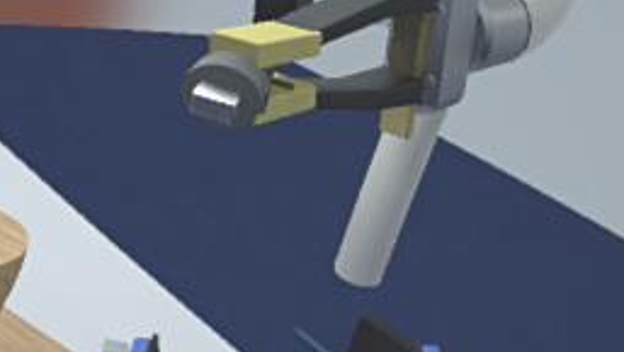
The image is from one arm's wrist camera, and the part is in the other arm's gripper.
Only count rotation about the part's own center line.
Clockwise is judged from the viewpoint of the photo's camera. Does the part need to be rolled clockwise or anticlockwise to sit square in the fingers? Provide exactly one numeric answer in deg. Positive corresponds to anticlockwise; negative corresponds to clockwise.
11.7

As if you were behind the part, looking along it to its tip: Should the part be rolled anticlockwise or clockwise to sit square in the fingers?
Clockwise

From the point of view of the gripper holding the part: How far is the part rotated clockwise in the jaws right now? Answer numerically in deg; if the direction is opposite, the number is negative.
-11.7

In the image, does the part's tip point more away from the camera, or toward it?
Toward
